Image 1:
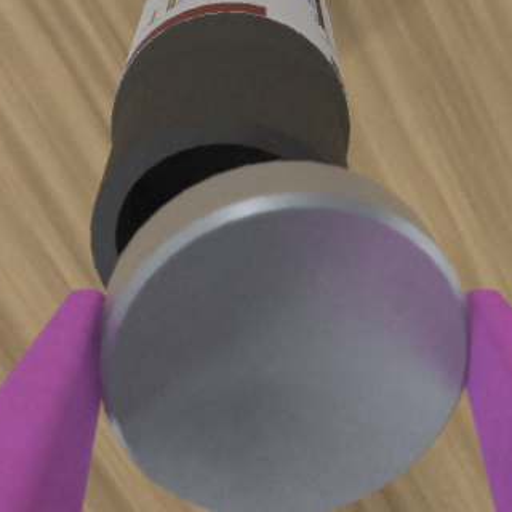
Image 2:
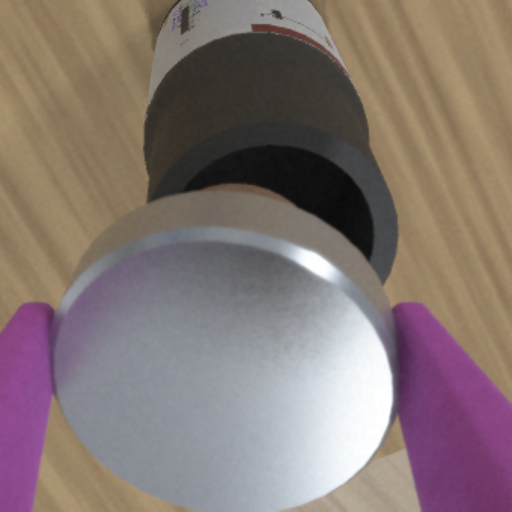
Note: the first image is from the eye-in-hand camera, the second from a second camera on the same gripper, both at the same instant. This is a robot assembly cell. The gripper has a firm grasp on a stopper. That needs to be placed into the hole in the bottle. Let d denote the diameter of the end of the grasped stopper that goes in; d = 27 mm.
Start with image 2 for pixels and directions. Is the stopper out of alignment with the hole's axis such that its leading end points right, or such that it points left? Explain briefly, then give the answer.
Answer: Leading end at (238, 256)
20 mm back along its center line: (223, 358)
If it were straight, that would be at (246, 350)
The difference has a component of 24.2 px left
At about 9.12 px/mm, that's 24.2 / 9.12 = 2.7 mm
Its back end leans asin(2.7 / 20) = 8° that way, so its leading end points right
=> Right

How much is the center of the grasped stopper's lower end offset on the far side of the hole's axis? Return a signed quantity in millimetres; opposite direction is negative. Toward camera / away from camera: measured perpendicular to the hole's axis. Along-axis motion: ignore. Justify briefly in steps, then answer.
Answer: Image 2: leading end at (238, 256), hole at (270, 240)
Image 1: leading end at (259, 248), hole at (224, 241)
Let g be the gap along the axis, d the offset away from image 2's camera, and s the offset to the right in image 2
s ≈ -4.4 mm
In image 2 it looks 1.5 mm out along the axis: 0.49 g + 0.87 d + 0.03 s = 1.5
In image 1 it looks 0.6 mm out along the axis: 0.53 g - 0.83 d + 0.15 s = 0.6
Solving: g = 2.8 mm, d = 0.3 mm
=> 0.3

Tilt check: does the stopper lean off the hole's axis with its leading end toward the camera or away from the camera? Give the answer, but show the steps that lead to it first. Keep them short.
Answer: Leading end at (238, 256)
20 mm back along its center line: (223, 358)
If it were straight, that would be at (246, 350)
The difference has a component of 6.6 px away from the camera
At about 7.77 px/mm, that's 6.6 / 7.77 = 0.8 mm
Its back end leans asin(0.8 / 20) = 2° that way, so its leading end points toward the camera
=> Toward
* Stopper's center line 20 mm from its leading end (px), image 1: (284, 344)
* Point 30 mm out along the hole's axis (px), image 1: (215, 410)
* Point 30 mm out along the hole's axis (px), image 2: (293, 387)
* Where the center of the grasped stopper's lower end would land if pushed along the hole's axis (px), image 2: (237, 245)
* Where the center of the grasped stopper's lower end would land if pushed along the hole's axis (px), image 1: (259, 235)
